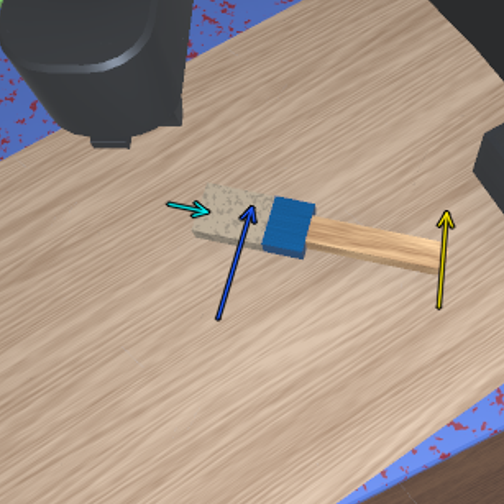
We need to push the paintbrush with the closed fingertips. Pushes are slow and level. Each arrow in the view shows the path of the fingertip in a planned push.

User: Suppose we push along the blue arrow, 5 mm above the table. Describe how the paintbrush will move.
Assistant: It slides, and turns clockwise by about 20° (seen from above).
